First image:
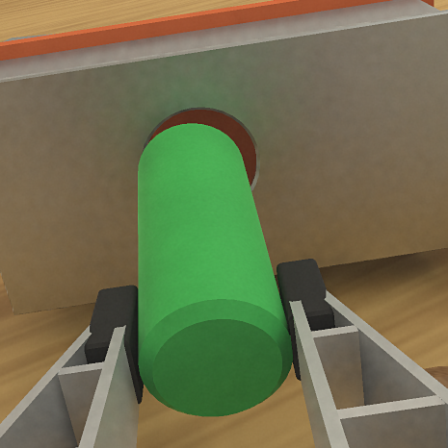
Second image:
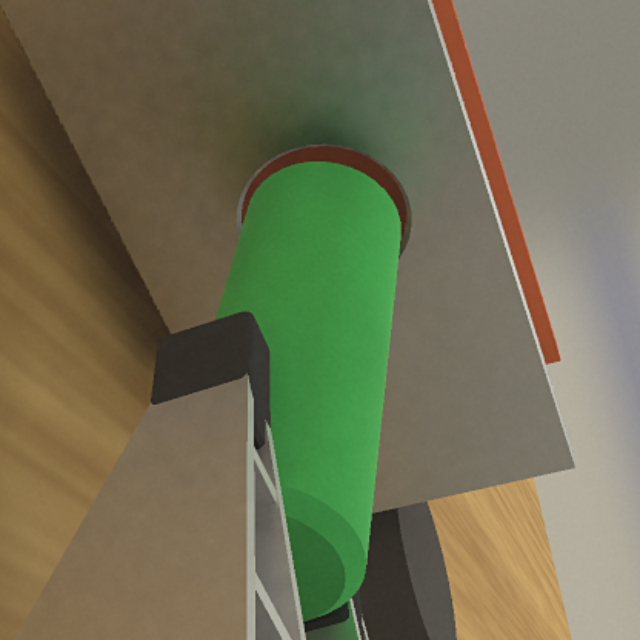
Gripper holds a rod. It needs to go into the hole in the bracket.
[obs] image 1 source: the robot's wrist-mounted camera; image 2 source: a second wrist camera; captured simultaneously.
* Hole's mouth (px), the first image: (200,165)
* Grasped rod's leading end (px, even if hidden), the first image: (190,168)
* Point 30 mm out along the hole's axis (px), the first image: (206,221)
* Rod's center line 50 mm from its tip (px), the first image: (209,305)
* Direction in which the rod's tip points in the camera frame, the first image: [-0.11, -0.55, 0.83]
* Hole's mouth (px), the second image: (323,222)
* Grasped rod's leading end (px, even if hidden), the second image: (324,220)
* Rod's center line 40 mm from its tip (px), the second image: (288,403)
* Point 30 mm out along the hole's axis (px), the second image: (319,339)
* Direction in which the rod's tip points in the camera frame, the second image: [0.15, -0.60, 0.79]
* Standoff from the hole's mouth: 4 mm
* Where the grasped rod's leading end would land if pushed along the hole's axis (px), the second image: (324,208)
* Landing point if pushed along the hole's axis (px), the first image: (190,163)
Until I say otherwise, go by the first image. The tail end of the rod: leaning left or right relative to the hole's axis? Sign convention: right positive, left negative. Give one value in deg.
+2
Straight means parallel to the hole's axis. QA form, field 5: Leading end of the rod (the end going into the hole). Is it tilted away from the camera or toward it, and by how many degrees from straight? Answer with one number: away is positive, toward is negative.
-6°
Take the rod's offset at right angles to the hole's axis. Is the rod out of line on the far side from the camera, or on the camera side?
On the camera side, 1 mm.
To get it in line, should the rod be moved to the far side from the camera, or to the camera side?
To the far side from the camera, 1 mm.
